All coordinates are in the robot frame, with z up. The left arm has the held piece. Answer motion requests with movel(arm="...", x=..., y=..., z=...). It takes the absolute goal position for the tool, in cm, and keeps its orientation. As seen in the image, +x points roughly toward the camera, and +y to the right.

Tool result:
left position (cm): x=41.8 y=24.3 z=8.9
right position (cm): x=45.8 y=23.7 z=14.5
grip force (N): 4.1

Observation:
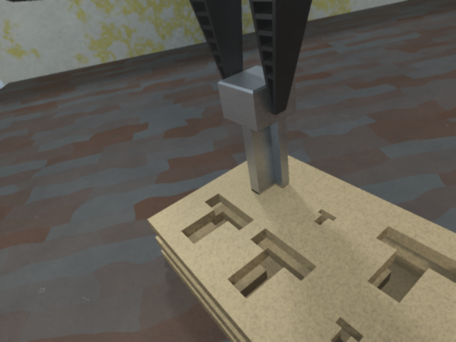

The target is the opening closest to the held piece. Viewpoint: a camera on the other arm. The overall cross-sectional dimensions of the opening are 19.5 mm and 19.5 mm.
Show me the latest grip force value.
4.1 N
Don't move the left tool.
movel(arm="left", x=41.8, y=24.3, z=8.9)
